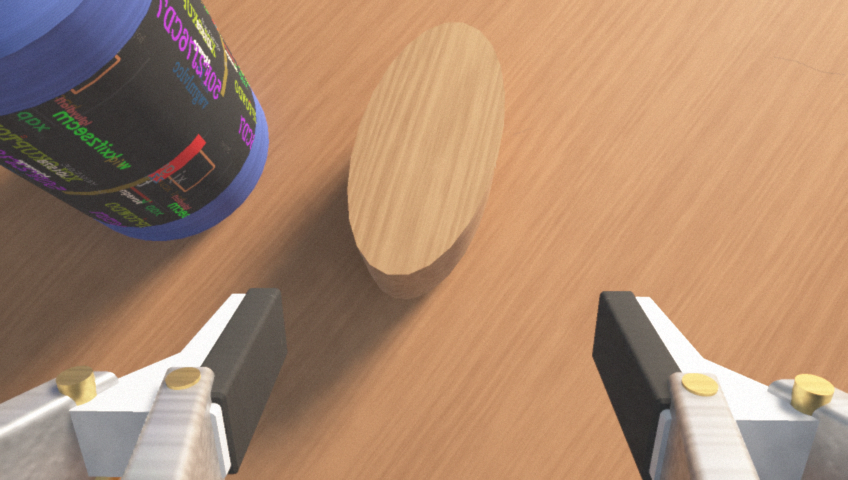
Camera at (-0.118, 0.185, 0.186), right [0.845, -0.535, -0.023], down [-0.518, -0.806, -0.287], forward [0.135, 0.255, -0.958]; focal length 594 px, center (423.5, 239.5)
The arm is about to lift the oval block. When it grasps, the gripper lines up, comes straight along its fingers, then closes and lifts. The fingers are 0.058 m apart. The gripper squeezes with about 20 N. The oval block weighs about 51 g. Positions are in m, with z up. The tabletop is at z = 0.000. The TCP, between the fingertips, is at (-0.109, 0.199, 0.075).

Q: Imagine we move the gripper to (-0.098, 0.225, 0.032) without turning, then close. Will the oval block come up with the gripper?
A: No.

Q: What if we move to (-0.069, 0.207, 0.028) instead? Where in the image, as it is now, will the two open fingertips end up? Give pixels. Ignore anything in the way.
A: (438, 246) and (649, 247)

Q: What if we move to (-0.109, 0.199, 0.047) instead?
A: (314, 340) and (563, 343)
